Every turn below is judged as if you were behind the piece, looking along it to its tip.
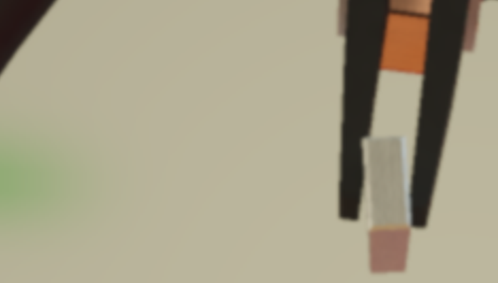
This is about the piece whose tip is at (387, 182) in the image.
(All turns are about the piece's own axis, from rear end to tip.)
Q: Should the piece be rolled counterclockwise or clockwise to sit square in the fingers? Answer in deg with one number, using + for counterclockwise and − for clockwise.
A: 10
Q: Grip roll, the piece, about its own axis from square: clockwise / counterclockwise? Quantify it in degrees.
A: 10° clockwise
